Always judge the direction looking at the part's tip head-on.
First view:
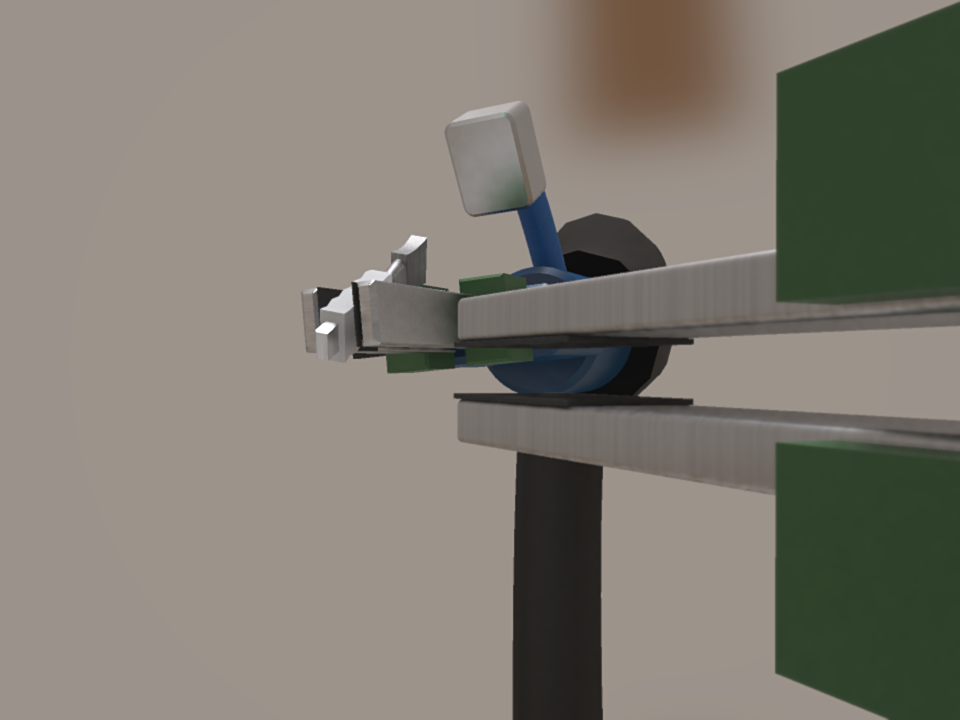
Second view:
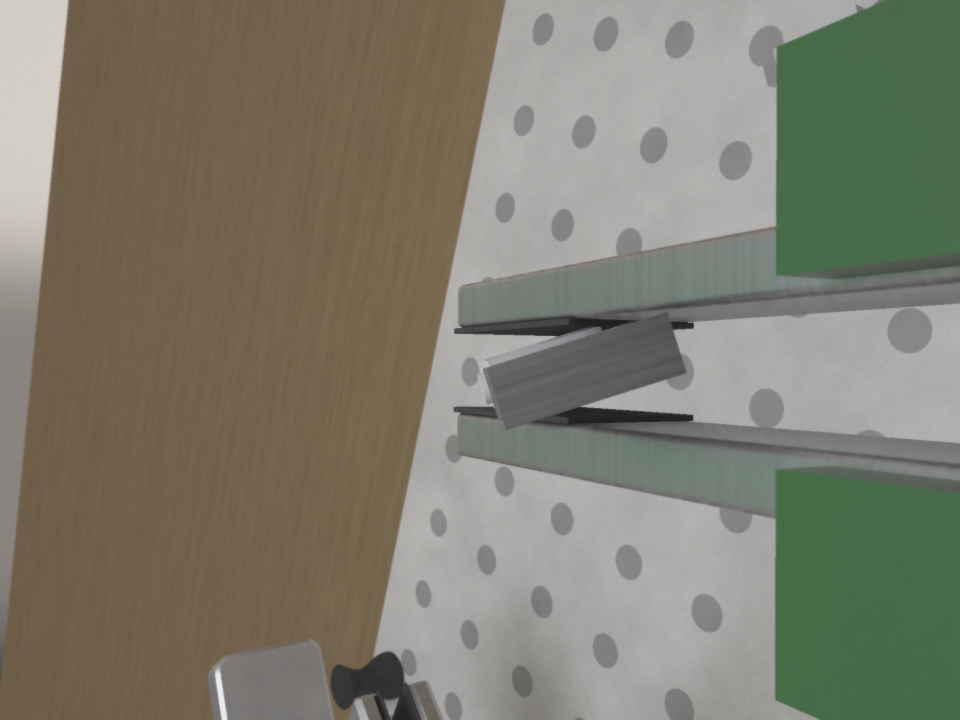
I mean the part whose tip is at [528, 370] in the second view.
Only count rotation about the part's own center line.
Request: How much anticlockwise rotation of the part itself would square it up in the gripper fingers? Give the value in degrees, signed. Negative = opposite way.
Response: 18
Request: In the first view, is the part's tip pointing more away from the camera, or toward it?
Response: Toward
